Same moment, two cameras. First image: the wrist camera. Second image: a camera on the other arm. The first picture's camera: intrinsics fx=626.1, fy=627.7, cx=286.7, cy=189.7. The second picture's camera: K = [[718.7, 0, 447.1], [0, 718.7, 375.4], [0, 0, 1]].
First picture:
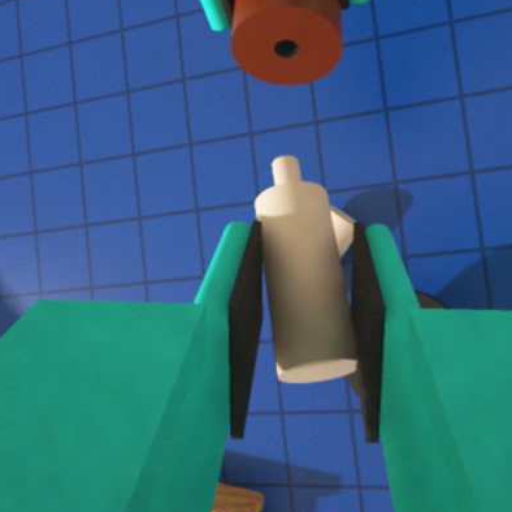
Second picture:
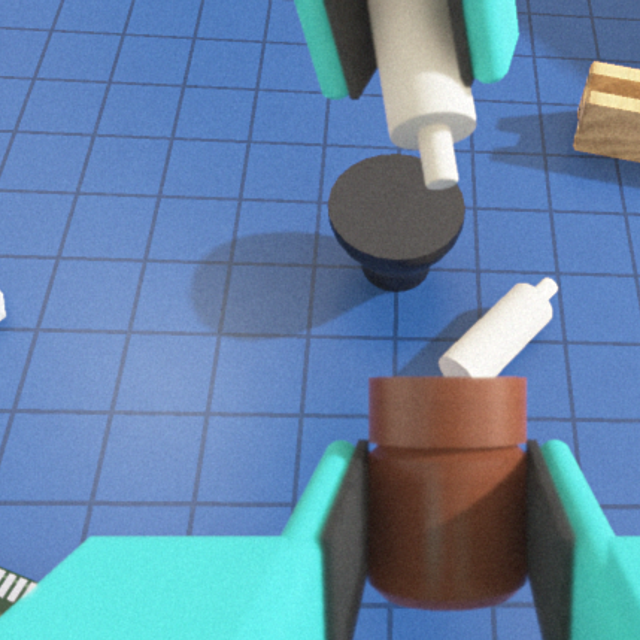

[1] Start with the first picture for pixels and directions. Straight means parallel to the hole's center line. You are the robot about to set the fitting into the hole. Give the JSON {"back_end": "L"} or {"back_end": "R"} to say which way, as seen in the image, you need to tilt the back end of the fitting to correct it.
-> {"back_end": "L"}

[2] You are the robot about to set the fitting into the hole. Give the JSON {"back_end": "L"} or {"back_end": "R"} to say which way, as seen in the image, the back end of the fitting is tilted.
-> {"back_end": "R"}
